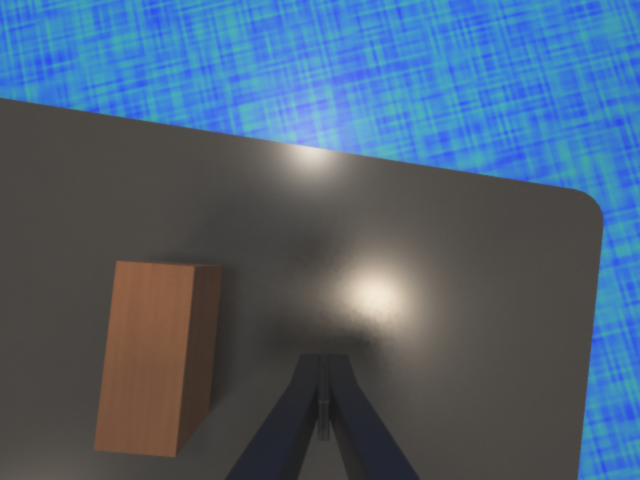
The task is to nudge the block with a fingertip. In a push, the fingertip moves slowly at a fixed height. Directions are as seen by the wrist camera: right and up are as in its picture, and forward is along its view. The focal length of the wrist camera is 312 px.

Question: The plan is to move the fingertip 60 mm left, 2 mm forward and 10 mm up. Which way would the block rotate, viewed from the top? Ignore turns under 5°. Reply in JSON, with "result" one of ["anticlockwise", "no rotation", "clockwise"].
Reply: {"result": "no rotation"}
